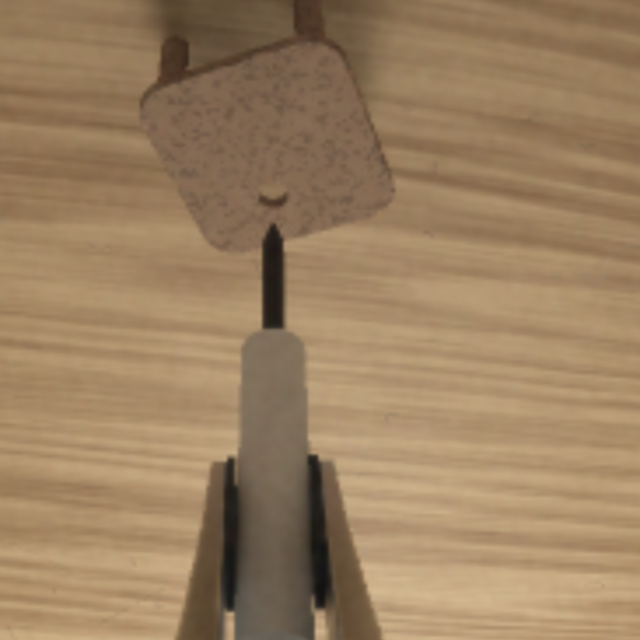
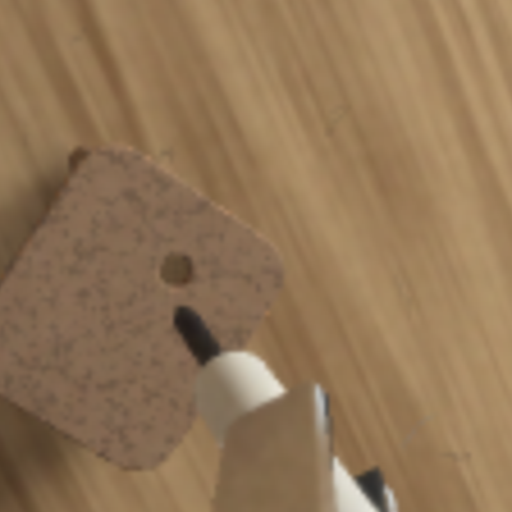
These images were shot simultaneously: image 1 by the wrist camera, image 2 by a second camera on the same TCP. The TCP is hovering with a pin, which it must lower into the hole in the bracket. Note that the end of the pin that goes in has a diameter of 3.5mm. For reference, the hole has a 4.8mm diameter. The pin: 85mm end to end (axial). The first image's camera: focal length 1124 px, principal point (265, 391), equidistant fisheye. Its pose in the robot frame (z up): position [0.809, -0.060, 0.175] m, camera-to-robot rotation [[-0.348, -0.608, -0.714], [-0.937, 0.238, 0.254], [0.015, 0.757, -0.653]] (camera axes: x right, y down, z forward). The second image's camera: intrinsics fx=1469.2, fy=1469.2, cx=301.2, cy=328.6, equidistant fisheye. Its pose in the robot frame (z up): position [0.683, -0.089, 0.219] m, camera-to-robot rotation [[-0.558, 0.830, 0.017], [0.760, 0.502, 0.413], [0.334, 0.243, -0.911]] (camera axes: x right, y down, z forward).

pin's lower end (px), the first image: (273, 223)
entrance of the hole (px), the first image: (273, 195)
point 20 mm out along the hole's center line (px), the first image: (275, 273)
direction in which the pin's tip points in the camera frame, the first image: [0.00, -0.70, 0.72]
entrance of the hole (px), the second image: (176, 272)
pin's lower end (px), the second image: (178, 308)
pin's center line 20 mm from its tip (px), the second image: (210, 356)
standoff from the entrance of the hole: 1.2 cm
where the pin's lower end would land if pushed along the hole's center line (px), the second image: (157, 289)
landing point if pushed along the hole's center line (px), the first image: (271, 179)
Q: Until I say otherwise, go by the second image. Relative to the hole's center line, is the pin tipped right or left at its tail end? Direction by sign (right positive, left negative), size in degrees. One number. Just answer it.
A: -4
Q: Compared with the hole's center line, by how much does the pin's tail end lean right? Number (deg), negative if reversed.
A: -4
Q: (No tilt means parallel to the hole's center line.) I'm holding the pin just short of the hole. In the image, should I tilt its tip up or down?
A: Down
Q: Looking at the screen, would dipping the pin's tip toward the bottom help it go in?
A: Yes
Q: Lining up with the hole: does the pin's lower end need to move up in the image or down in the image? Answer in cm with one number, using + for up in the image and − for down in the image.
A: 0.2
